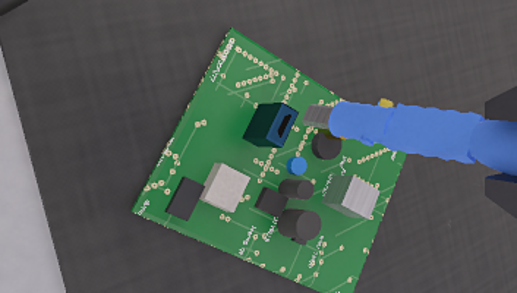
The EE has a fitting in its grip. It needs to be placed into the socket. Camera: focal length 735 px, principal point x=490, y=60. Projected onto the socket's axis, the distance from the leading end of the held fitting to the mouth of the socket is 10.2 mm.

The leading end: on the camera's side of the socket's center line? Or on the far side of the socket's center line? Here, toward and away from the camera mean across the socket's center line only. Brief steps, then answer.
Leading end at x=306, y=113, socket at x=283, y=124
Gap along the axis ≈ 10.2 mm
Pushed straight in, it lands at x=279, y=114
Its miss has a component of 4.3 px towards the camera
Scale that way ≈ 4.39 px/mm
Offset = 4.3 / 4.39 = 1.0 mm
Final answer: Camera's side
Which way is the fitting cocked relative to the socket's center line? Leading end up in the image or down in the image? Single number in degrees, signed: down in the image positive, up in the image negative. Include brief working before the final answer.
Leading end at x=306, y=113
30 mm back along its center line: x=428, y=131
If it were straight, that would be at x=406, y=109
The difference has a component of 23.1 px down in the image
At about 5.93 px/mm, that's 23.1 / 5.93 = 3.9 mm
Its rear end leans asin(3.9 / 30) = 7° that way, so its leading end points up in the image
Final answer: -7
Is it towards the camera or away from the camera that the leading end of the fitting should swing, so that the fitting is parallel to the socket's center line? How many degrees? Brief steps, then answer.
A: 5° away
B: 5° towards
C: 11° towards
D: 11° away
If it were straight, the fitting would be seen about 32° from end-on
It's seen about 43° from end-on
Its rear end leans 43 - 32 = 11° away from the camera, so its leading end points towards the camera
Final answer: D
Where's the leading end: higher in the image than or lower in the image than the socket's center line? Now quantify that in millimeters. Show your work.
Leading end at x=306, y=113, socket at x=283, y=124
Gap along the axis ≈ 10.2 mm
Pushed straight in, it lands at x=279, y=114
Its miss has a component of 10.4 px up in the image
Scale that way ≈ 4.91 px/mm
Offset = 10.4 / 4.91 = 2.1 mm
Final answer: Higher, 2.1 mm
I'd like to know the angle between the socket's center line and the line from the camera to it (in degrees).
31°
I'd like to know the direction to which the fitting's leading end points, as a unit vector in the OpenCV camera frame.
[-0.84, -0.07, 0.55]
